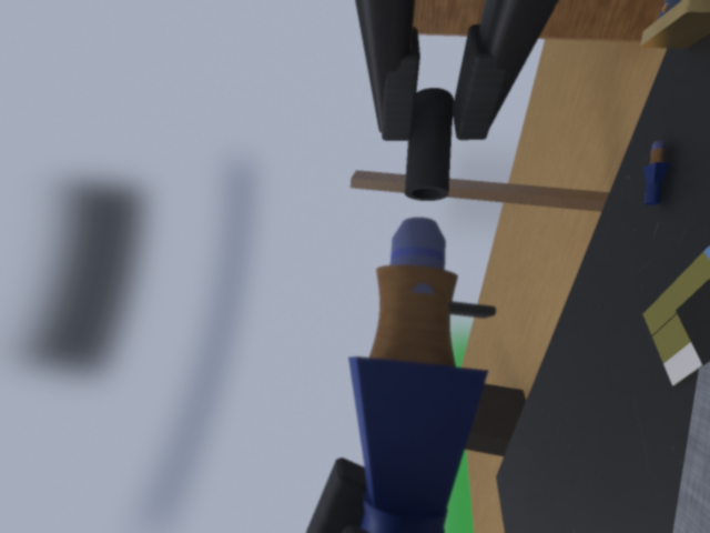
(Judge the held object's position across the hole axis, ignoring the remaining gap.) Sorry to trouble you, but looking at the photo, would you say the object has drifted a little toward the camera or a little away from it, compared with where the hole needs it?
toward
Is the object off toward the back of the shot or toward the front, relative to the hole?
Toward the front
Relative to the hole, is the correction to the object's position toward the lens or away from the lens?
Away from the lens
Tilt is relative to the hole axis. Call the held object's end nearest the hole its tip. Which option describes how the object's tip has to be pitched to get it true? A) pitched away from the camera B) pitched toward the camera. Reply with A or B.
B
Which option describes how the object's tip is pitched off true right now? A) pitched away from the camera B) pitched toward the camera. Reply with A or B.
A
